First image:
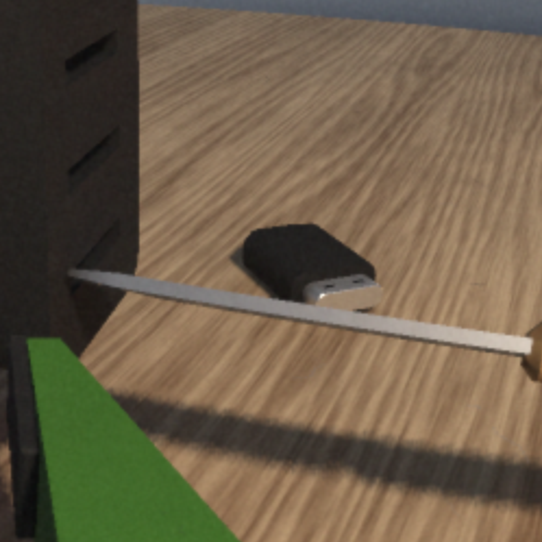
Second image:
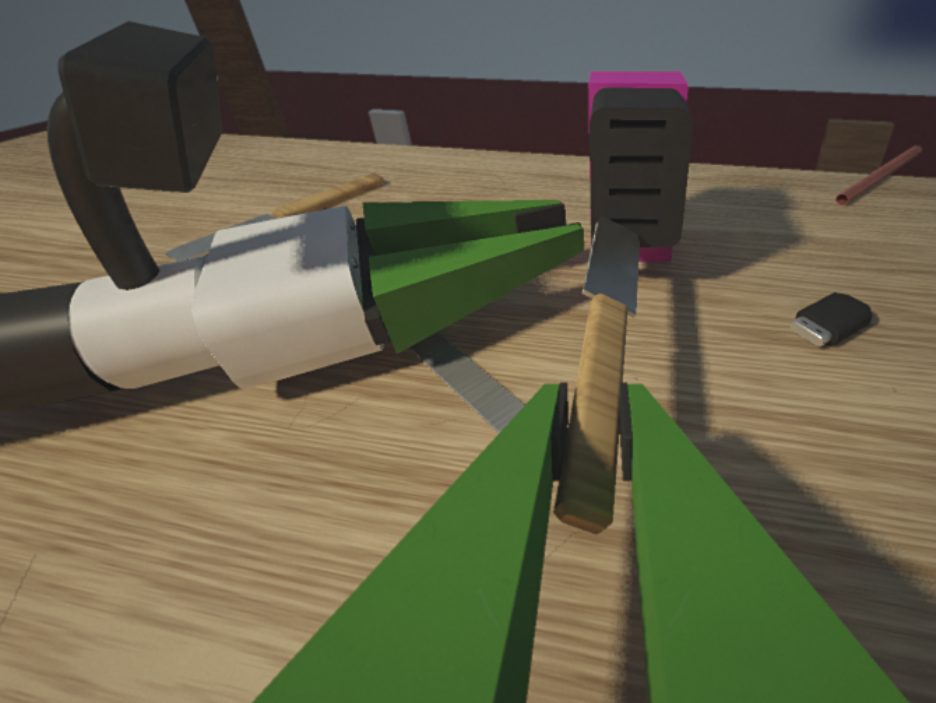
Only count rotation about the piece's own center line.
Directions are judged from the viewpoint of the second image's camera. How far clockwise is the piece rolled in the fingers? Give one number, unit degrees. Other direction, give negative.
28
